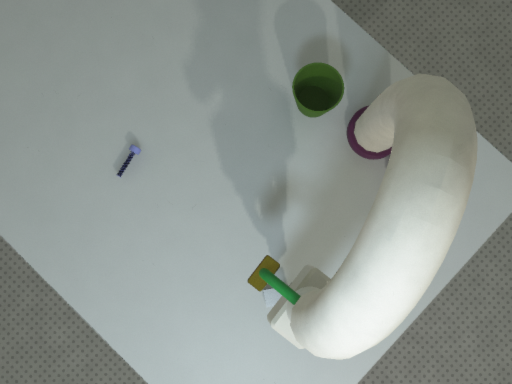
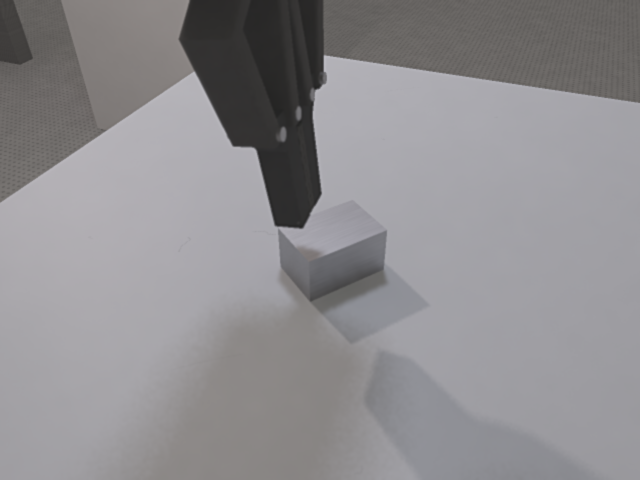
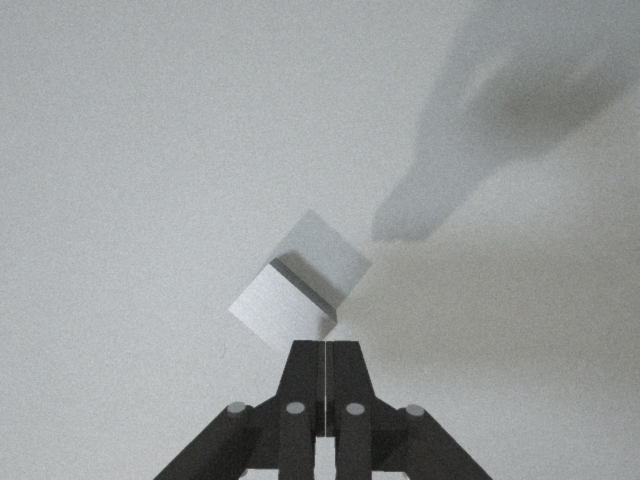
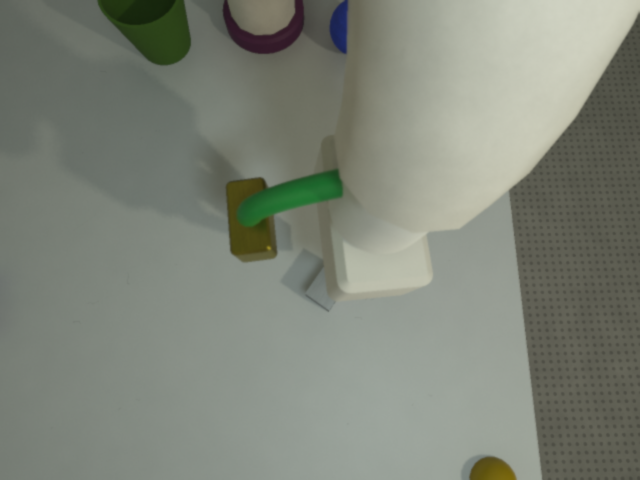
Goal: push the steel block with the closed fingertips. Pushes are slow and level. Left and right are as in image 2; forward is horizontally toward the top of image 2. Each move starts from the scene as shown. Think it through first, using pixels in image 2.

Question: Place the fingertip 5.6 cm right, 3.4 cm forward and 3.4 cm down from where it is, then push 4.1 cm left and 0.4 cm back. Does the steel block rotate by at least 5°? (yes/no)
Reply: Center of mass: [332, 248]
Path: [419, 224] to [334, 229]
Looking along the push, its line passes 1.4 cm right of the center of mass.
Pushing on the right turns it counterclockwise.
Answer: yes

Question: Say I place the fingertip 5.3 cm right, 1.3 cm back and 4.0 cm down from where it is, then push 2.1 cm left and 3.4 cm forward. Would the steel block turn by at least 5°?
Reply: Center of mass: [332, 248]
Path: [426, 303] to [370, 251]
Looking along the push, its line passes 1.8 cm right of the center of mass.
Pushing on the right turns it counterclockwise.
Answer: Yes.

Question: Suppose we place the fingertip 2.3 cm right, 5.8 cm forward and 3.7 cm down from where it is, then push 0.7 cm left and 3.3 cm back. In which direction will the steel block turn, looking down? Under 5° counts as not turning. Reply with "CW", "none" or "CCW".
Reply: Center of mass: [332, 248]
Path: [348, 200] to [337, 241]
Looking along the push, its line passes 0.1 cm left of the center of mass.
The fingertip meets that side 43° from head-on, so it slides along it, and the force ends up left of the center of mass.
That turns it clockwise.
Answer: CW

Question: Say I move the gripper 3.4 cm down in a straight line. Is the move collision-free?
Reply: Path of the gripper's tip: [299, 209] to [301, 272]
Height above the table: 4.6 cm to 1.2 cm
After 2.2 cm, a finger hits the steel block at [291, 243].
Answer: No

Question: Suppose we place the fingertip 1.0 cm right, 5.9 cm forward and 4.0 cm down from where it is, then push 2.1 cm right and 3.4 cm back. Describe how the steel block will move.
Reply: Center of mass: [332, 248]
Path: [323, 204] to [367, 245]
Looking along the push, its line passes 1.9 cm left of the center of mass.
Pushing on the left turns it clockwise.
Answer: It slides, and turns clockwise by about 55° (seen from above).
